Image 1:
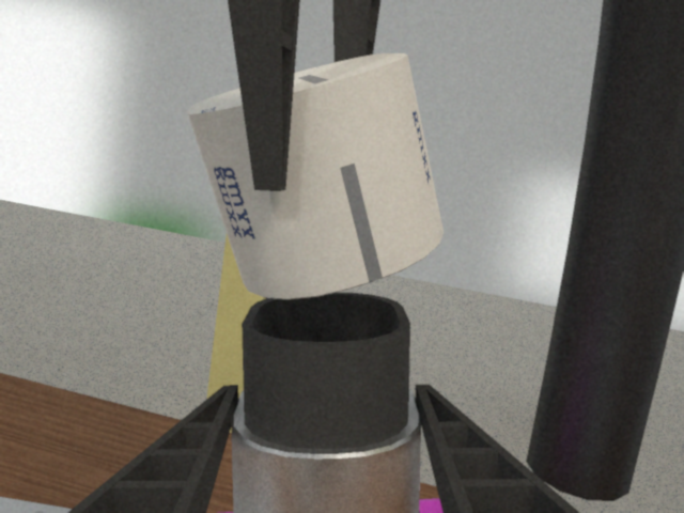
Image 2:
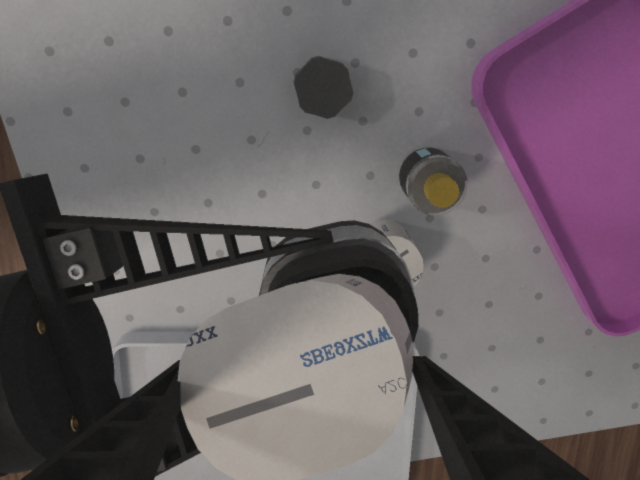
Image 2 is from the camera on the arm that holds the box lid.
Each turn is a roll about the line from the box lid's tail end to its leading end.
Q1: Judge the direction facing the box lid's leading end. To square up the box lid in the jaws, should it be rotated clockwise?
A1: No
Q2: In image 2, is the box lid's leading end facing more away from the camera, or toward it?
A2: Away
